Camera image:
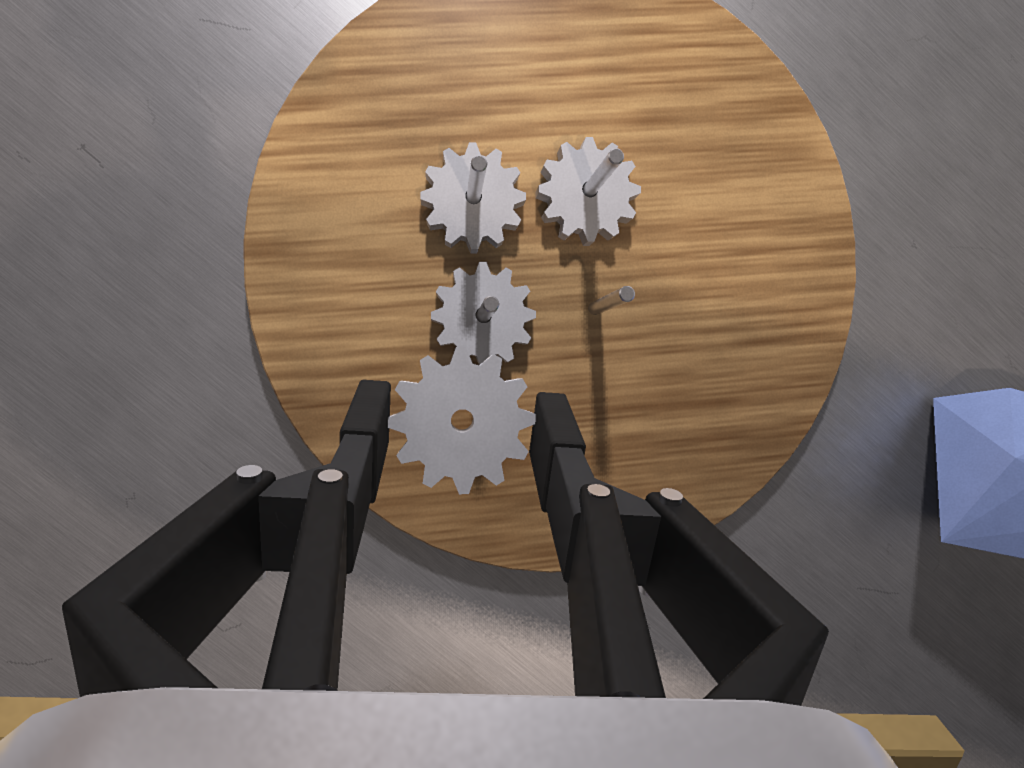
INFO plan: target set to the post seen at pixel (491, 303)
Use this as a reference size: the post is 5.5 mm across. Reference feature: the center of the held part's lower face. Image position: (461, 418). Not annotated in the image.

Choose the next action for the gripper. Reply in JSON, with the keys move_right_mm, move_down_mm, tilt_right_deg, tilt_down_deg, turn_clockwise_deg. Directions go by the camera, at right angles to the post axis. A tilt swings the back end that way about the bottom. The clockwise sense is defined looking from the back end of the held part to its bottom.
{"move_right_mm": 10.3, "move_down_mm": -36.0, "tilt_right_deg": 0, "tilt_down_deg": 0, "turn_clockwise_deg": 0}
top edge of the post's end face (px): (491, 296)
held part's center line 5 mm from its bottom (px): (462, 419)
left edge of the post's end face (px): (484, 303)
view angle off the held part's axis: 5°
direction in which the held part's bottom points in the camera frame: [-0.09, -0.02, 1.00]
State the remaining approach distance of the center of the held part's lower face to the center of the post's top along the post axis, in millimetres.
Unclear from nearly end-on: about 15 to 37 mm. A look from the side would settle it.
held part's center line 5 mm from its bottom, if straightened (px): (462, 419)
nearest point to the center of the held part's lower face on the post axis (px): (497, 294)
